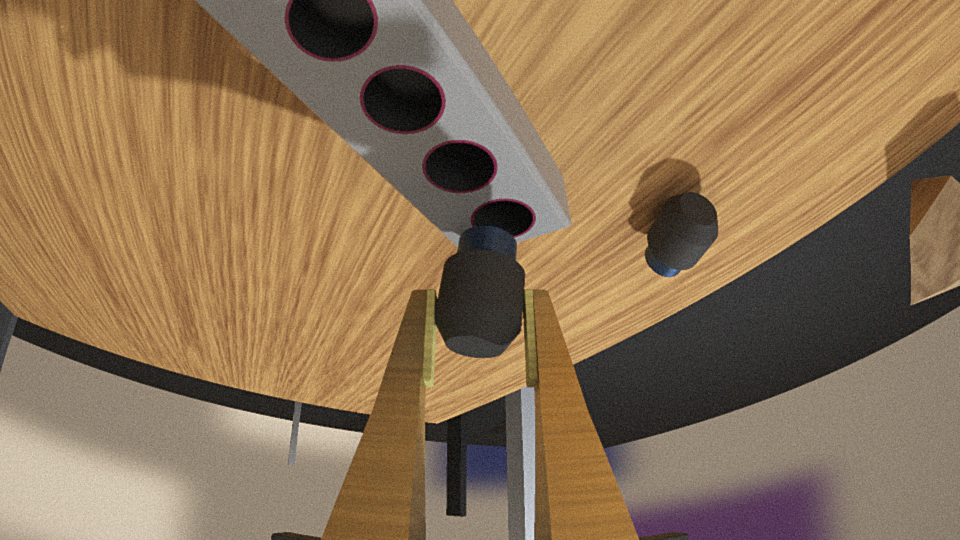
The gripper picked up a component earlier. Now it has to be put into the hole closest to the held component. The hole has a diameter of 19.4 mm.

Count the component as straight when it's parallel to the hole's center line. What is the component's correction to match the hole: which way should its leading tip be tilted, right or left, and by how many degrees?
Left, 7 degrees

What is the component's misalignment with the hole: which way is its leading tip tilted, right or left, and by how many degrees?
Right, 7 degrees

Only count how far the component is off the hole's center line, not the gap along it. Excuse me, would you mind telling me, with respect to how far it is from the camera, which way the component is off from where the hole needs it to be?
Too far from the camera

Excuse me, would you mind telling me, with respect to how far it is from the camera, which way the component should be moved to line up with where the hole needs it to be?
Nearer the camera

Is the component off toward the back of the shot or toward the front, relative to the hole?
Toward the back

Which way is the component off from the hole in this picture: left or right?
left

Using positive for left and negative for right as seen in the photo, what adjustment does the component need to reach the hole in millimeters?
-4.9 mm

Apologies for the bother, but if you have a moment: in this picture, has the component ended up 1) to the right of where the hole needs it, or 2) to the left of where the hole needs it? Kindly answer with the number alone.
2
